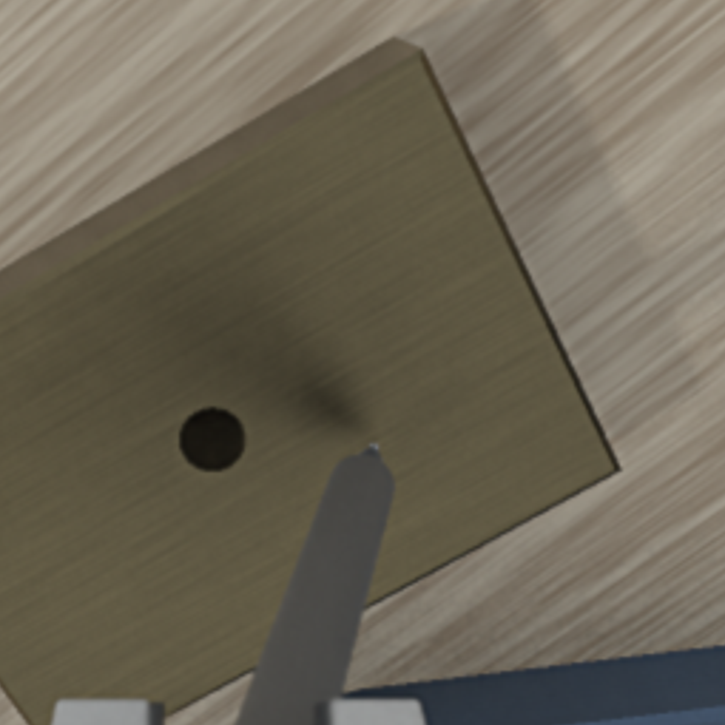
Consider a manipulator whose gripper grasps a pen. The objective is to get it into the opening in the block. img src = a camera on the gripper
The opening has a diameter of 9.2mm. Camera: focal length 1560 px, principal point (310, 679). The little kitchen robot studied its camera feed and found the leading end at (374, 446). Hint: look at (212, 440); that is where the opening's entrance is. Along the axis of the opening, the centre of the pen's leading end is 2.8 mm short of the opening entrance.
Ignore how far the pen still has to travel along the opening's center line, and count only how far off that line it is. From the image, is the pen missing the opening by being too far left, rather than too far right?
No
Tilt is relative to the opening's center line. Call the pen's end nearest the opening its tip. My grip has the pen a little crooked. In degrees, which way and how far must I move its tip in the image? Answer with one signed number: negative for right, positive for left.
13°
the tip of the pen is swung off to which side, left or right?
right
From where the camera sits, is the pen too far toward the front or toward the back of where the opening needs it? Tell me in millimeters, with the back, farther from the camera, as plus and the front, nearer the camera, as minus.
+7 mm
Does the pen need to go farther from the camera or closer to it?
Closer to the camera, by 7 mm.
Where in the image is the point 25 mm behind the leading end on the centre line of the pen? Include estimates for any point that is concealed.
(354, 508)
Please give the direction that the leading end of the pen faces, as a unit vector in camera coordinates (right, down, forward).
[0.13, -0.43, 0.89]
